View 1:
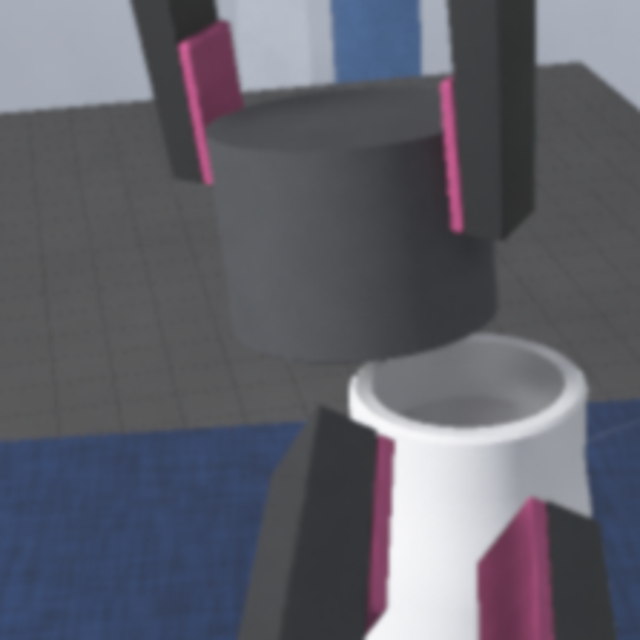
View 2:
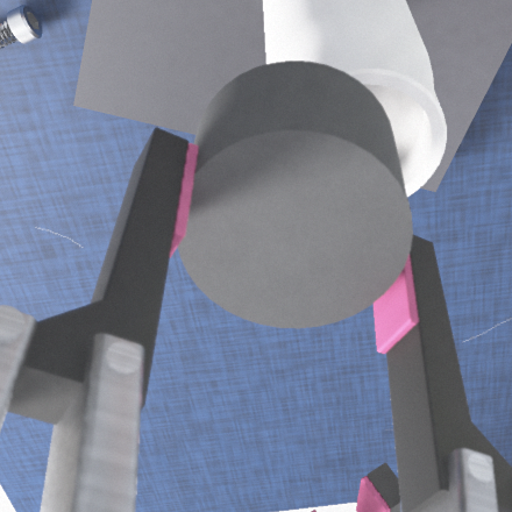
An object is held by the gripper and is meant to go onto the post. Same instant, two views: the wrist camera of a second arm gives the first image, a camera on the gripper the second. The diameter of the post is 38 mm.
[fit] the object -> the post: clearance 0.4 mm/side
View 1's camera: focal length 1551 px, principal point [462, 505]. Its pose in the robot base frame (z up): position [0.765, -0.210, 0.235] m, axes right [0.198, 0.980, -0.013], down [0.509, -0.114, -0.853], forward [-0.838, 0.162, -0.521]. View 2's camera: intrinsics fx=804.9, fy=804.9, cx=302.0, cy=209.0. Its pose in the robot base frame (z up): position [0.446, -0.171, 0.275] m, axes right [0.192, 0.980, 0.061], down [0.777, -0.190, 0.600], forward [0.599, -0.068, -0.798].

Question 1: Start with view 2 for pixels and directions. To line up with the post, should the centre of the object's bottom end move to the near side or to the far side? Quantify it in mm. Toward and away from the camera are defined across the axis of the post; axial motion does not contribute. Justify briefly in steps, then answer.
View 2: leading end at [295, 154], post at [364, 145]
View 1: leading end at [366, 315], post at [468, 382]
Let g be the gap along the axis, d the offset away from view 2's camera, and s the offset to the right in view 2
s ≈ -15.1 mm
In view 2 it looks -1.6 mm out along the axis: 0.55 g + 0.83 d + 0.06 s = -1.6
In view 1 it looks 10.8 mm out along the axis: 0.89 g - 0.45 d + 0.07 s = 10.8
Solving: g = 9.7 mm, d = -7.2 mm
Answer: Far side, 7.2 mm
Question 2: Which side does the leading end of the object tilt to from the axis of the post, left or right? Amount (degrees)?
Right, 2 deg
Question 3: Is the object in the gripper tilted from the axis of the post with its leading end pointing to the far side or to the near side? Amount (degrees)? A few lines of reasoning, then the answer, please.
If it were straight, the object would be seen about 33° from end-on
It's seen about 28° from end-on
Its rear end leans 33 - 28 = 5° to the near side, so its leading end points to the far side
Answer: Far side, 5 deg
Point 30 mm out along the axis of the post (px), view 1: [465, 203]
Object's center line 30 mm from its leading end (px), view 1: [347, 127]
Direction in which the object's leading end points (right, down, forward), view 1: [0.07, 0.89, 0.44]
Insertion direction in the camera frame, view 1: [0.01, 0.85, 0.52]
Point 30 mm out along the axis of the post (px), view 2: [382, 228]
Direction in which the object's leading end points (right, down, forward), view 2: [0.00, -0.53, 0.85]
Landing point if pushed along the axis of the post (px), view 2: [292, 130]
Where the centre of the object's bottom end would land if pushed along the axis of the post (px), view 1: [369, 370]
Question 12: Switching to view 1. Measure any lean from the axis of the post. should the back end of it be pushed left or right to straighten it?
right
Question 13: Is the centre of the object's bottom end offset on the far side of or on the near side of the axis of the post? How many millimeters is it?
Far side, 5.2 mm
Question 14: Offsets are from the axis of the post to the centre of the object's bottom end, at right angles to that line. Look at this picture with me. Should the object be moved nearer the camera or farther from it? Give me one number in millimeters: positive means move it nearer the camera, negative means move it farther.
+5.2 mm
